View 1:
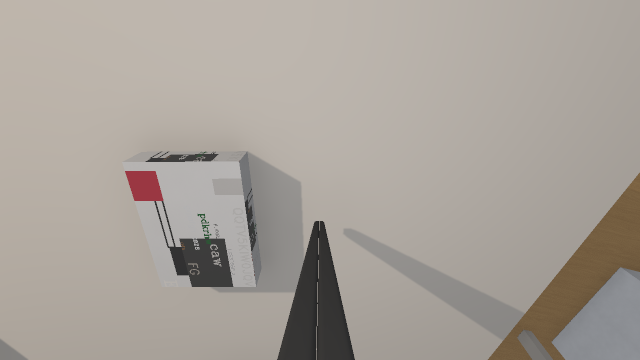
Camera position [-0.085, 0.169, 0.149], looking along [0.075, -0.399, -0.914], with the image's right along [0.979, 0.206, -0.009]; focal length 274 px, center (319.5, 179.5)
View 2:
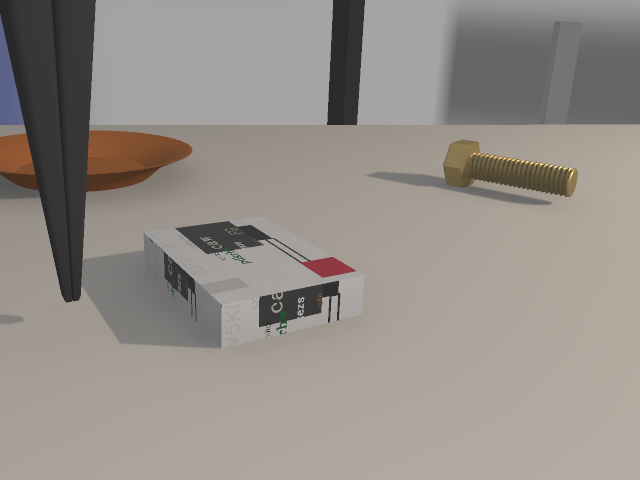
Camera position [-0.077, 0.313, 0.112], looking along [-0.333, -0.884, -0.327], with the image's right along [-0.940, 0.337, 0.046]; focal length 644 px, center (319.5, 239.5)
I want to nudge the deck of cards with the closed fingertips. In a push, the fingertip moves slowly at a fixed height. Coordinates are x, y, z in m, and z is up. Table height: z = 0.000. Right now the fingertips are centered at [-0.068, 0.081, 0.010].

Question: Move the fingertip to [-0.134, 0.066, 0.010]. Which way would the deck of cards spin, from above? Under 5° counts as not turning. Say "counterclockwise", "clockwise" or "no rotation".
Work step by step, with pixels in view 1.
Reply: The push goes from [319, 224] to [206, 225].
In view 1, it goes mostly left.
The center of mass is at [202, 223].
The push's line passes through the center of mass.
Pushing left, through the center of mass, slides it with almost no turn.
Answer: no rotation

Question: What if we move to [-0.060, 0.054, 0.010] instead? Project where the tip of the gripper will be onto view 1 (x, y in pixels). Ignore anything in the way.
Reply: [322, 260]

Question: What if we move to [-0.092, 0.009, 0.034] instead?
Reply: [257, 336]

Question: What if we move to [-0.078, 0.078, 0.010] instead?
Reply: [303, 224]
